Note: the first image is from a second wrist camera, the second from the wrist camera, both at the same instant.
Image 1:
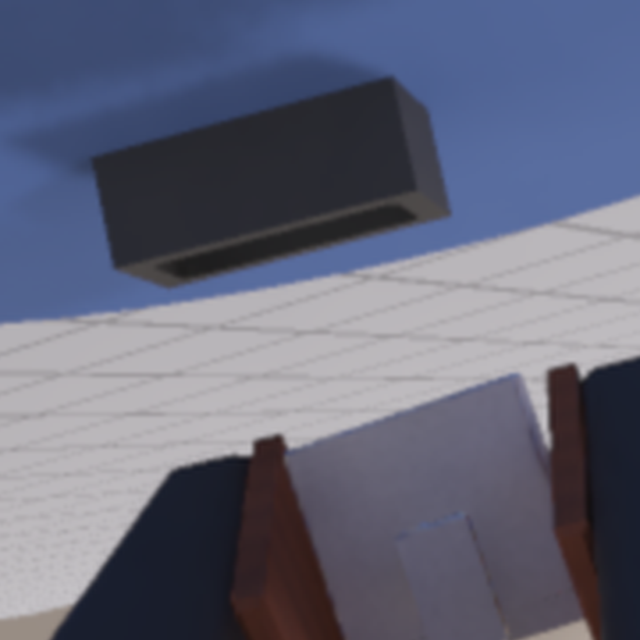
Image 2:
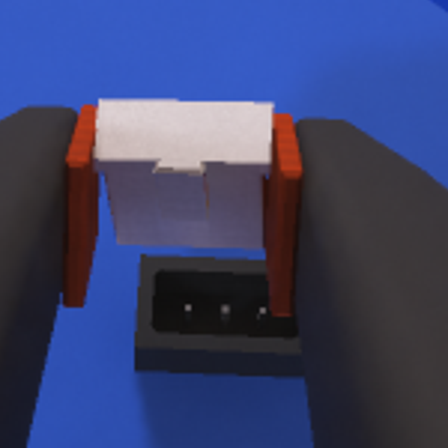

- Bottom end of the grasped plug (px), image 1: [402, 411]
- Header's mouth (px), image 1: [286, 242]
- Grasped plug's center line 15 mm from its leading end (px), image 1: [479, 634]
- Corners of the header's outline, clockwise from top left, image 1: [147, 266], [396, 201], [421, 219], [184, 280]
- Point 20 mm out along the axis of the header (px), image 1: [352, 551]
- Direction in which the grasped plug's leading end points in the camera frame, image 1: [-0.32, -0.94, 0.07]
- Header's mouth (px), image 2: [226, 303]
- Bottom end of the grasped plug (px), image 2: [192, 221]
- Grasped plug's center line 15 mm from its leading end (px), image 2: [183, 135]
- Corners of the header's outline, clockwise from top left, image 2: [154, 269], [299, 275], [300, 338], [150, 332]
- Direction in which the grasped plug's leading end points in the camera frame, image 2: [0.05, 0.67, 0.74]
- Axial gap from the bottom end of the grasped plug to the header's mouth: 11.8 mm
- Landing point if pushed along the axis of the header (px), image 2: [190, 268]
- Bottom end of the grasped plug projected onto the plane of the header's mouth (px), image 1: [364, 234]
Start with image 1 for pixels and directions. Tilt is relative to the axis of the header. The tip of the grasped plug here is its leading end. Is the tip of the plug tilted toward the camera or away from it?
toward
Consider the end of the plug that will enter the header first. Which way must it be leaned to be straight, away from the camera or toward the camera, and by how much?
Away from the camera, 5°
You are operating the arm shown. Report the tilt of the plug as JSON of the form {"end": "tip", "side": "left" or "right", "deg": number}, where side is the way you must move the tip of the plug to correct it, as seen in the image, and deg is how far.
{"end": "tip", "side": "right", "deg": 7}
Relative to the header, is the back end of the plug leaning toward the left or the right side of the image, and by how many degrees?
Toward the right side, 7 degrees
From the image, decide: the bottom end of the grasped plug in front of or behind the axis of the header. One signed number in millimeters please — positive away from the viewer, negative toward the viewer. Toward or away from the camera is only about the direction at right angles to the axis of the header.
3.0
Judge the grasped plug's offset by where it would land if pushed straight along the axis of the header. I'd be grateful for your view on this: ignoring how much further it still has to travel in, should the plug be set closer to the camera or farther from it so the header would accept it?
closer
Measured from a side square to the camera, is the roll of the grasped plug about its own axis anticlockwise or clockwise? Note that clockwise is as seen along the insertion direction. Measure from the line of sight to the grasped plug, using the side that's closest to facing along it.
Anticlockwise
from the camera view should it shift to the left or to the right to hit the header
to the left
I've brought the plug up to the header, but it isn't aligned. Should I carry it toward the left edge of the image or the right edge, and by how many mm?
The left edge, 5.0 mm
